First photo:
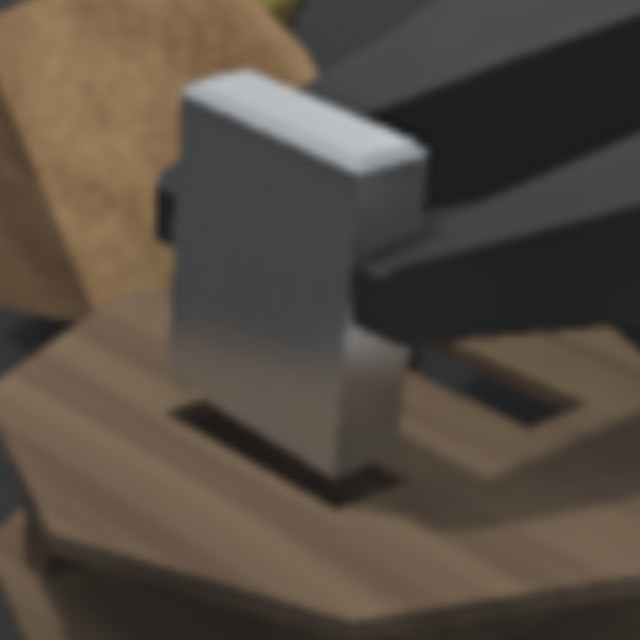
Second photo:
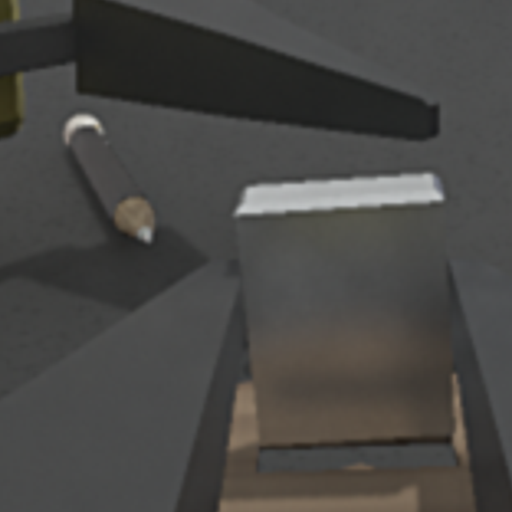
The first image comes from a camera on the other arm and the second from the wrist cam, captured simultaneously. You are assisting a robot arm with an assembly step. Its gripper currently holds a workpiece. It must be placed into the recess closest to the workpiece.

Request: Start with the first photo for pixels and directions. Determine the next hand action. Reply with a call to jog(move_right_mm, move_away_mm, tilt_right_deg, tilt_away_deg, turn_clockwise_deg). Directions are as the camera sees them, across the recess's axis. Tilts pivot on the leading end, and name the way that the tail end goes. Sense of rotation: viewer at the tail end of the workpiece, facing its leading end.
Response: jog(0.3, 0.0, -1, 2, -1)
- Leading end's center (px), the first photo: [278, 421]
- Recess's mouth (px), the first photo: [281, 446]
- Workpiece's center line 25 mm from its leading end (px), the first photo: [298, 140]
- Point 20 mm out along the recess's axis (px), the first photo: [290, 222]
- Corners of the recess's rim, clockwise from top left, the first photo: [162, 412], [232, 387], [406, 481], [336, 511]
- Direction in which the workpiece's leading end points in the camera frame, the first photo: [-0.05, 0.92, 0.39]
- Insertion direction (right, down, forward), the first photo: [-0.03, 0.93, 0.36]
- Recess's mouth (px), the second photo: [356, 450]
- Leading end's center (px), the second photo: [358, 431]
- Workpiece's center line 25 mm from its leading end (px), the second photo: [340, 210]
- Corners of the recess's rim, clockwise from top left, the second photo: [259, 436], [452, 430], [458, 465], [255, 472]
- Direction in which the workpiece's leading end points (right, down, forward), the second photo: [0.07, 0.95, 0.31]
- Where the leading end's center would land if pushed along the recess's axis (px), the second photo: [358, 449]
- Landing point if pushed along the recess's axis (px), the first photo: [277, 445]
